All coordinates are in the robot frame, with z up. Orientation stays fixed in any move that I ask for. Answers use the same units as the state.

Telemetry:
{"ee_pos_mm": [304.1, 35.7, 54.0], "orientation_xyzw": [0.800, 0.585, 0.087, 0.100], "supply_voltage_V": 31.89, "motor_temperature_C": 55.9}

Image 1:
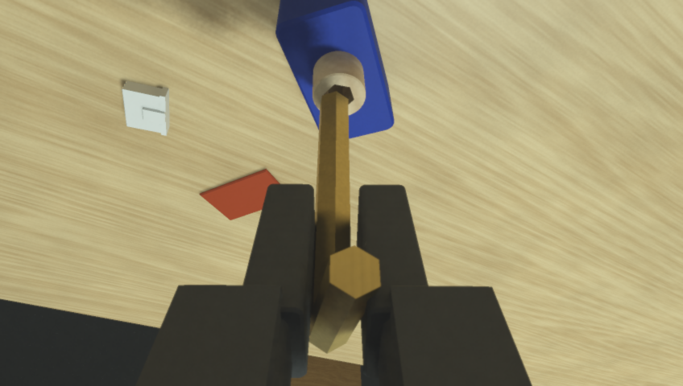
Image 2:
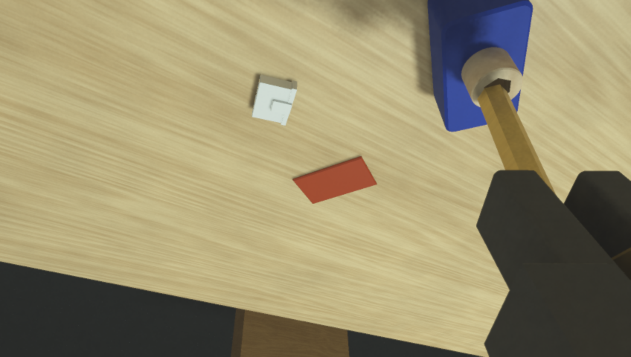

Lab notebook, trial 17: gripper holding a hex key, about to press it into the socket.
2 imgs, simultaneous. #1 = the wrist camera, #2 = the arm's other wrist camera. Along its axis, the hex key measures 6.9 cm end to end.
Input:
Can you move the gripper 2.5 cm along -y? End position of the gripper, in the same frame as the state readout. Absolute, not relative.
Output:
[304.1, 10.7, 54.0]

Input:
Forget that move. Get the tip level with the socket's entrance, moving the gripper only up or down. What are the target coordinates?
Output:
[304.1, 35.7, 53.3]

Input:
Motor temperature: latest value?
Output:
55.9 C
